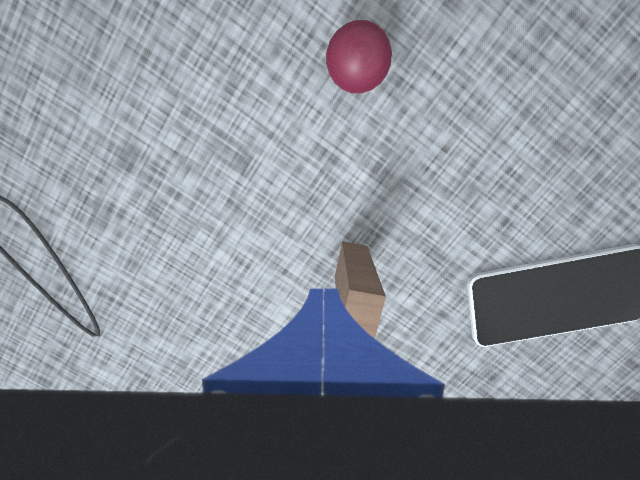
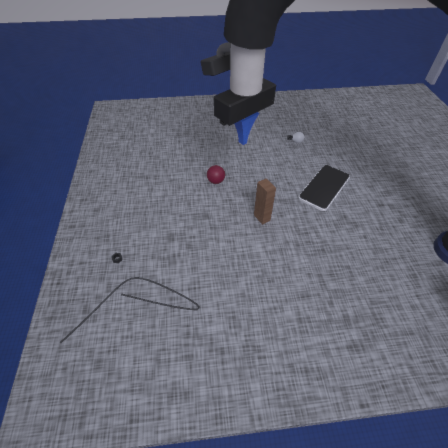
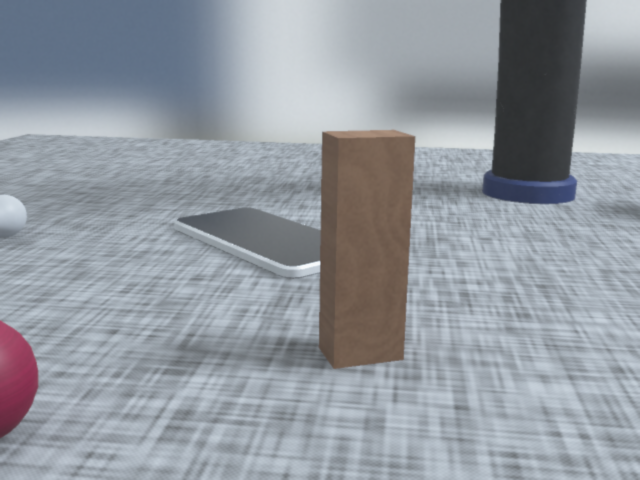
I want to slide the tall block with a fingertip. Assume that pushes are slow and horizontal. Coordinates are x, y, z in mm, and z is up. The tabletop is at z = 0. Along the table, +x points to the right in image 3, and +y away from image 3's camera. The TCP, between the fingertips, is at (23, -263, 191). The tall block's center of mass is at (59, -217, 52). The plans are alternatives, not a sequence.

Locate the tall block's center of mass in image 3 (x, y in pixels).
(363, 248)

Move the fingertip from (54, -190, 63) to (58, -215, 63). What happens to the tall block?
It starts to tip over.

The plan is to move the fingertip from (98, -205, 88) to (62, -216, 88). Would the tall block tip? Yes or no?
Yes
